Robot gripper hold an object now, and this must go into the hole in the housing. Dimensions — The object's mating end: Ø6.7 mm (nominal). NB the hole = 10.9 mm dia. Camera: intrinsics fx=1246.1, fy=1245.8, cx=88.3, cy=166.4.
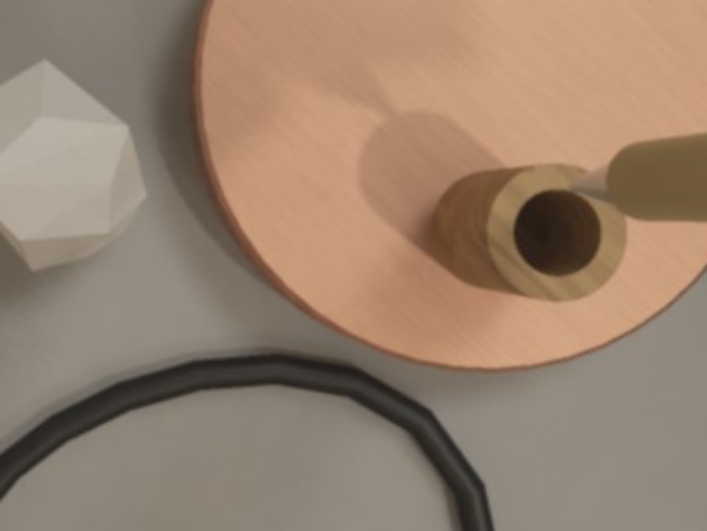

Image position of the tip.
(573, 185)

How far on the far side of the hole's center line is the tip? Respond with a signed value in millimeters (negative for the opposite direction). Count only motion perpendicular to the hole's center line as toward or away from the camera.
-0.5

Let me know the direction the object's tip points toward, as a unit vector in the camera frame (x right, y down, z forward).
[0.01, 0.04, 1.00]

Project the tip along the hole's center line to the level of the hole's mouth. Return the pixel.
(552, 186)

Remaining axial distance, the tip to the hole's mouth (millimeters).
7.2 mm

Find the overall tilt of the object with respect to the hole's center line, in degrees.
0°
